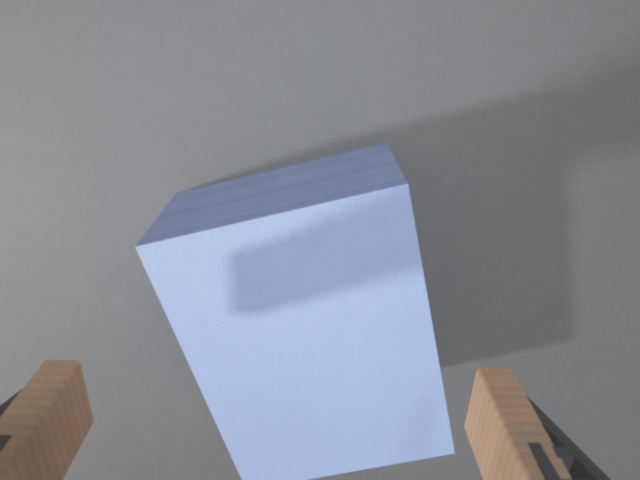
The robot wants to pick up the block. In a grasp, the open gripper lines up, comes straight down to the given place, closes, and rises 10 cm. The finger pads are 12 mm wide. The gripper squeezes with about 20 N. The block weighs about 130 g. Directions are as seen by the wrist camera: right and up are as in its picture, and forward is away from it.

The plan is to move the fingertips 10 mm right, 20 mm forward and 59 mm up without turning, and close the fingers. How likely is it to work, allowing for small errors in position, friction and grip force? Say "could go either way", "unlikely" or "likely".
unlikely
